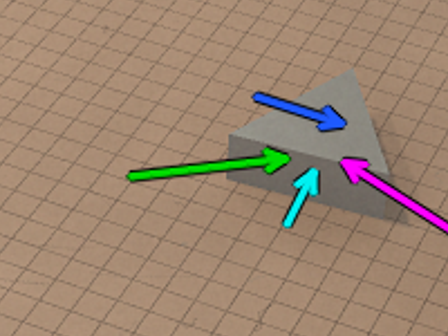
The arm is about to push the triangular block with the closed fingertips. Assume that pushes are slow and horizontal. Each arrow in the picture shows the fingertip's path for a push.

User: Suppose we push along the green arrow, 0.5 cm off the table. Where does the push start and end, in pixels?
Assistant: From (131, 176) to (285, 158)

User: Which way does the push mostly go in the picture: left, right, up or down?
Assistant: right

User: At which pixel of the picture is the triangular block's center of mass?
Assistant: (321, 146)

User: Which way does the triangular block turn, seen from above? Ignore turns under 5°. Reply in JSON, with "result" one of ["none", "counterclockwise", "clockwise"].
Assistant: {"result": "none"}
